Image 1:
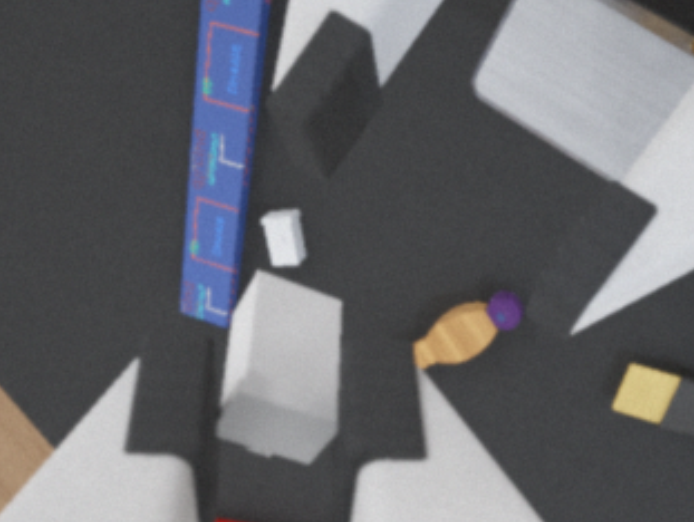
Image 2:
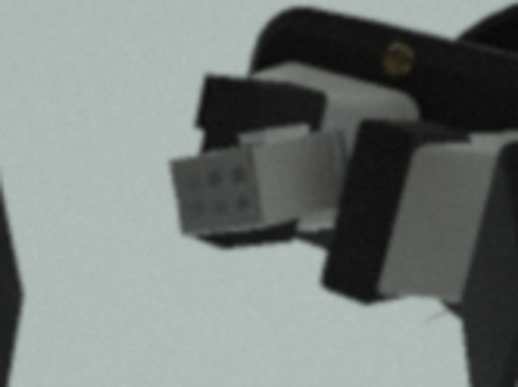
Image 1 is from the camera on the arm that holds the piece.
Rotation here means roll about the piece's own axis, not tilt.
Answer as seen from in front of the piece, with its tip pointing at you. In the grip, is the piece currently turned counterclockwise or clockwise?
counterclockwise
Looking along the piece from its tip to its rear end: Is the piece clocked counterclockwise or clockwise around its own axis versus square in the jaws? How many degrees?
counterclockwise, 23°
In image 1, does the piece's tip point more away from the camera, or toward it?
away
